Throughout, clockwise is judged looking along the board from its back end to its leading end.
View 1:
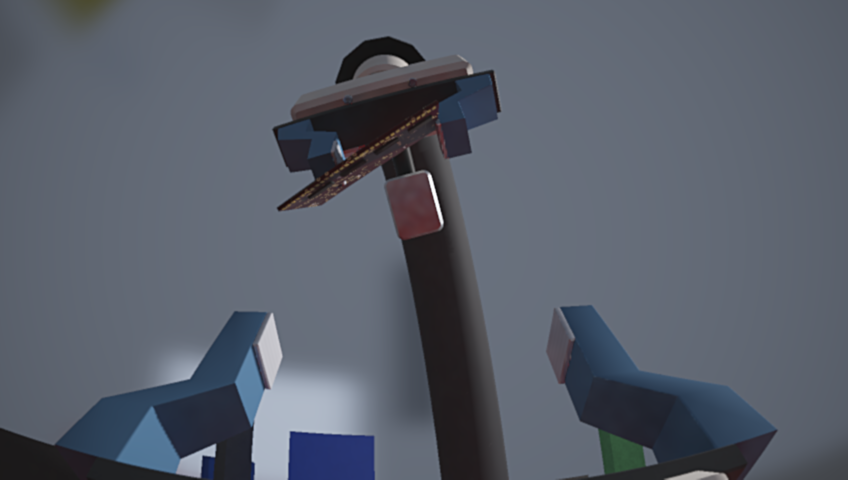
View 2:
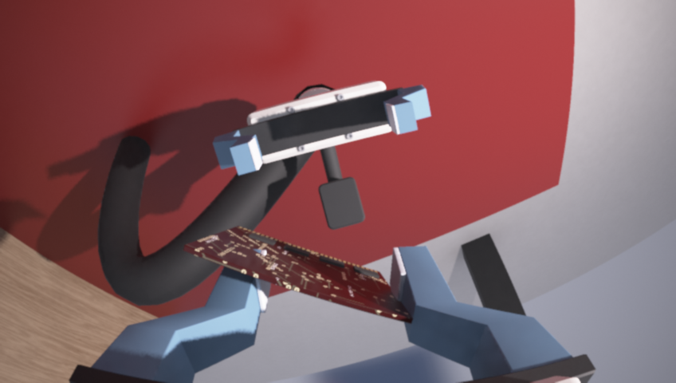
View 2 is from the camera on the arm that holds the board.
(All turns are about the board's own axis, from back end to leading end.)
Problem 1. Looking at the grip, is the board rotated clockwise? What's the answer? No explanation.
Yes

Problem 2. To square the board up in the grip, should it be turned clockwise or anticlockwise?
Anticlockwise
